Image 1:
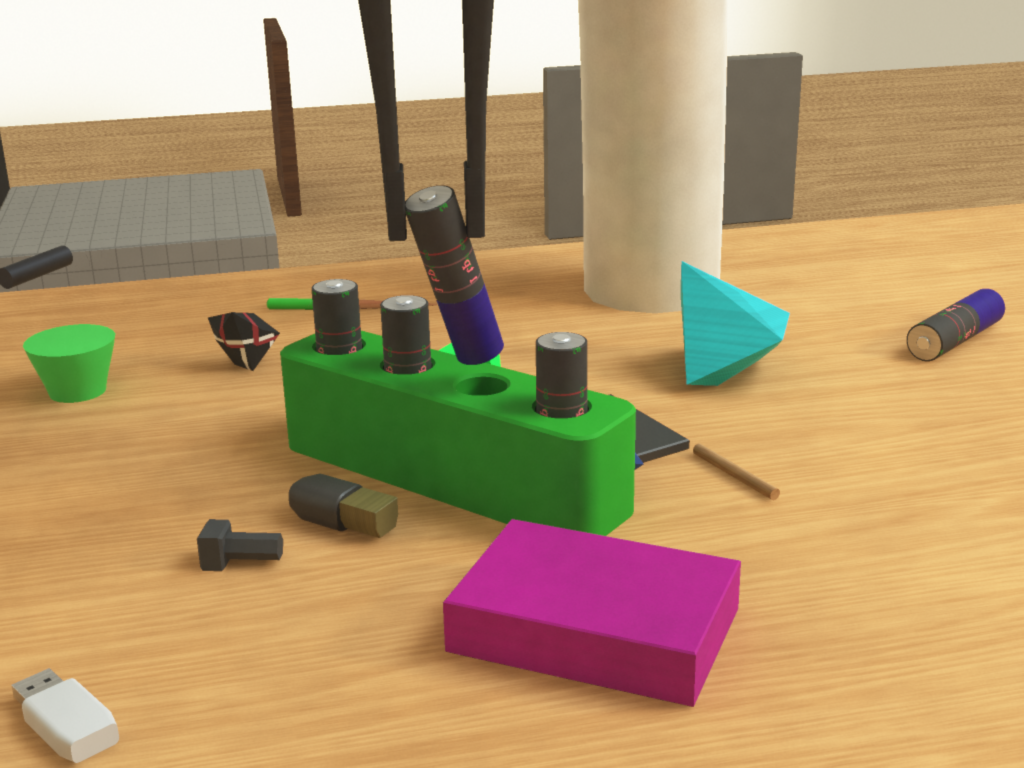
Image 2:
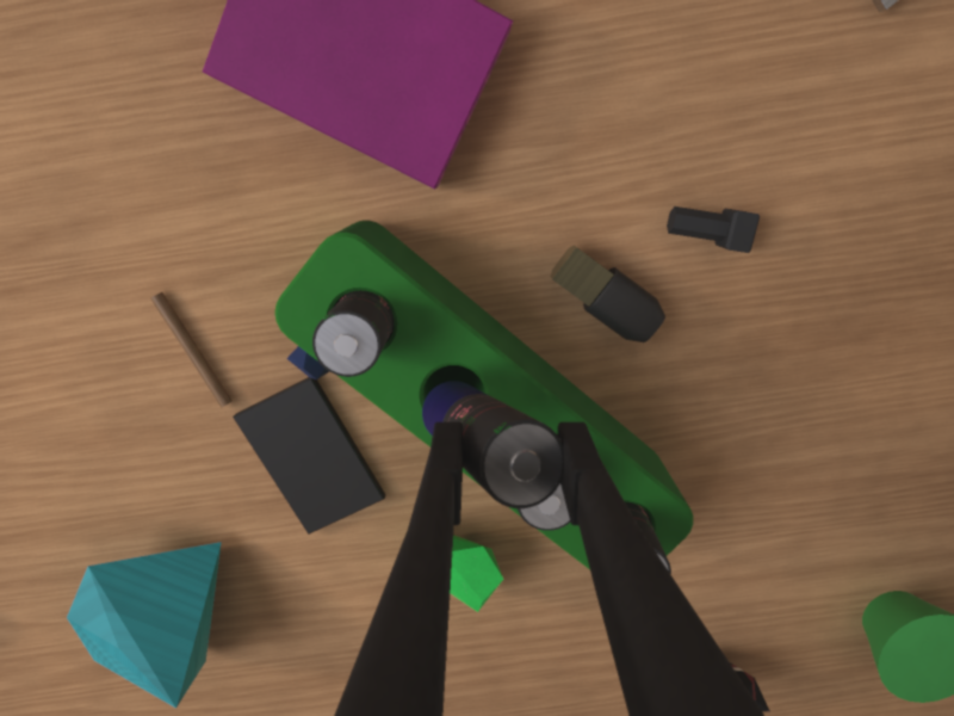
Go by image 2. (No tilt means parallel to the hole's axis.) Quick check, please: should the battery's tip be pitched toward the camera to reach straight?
Yes
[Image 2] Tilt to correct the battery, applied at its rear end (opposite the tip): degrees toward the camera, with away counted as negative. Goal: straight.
-12°
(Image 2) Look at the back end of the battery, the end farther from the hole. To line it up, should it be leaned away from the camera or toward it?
Away
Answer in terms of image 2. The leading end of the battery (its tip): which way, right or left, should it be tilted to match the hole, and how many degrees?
Right, 14°
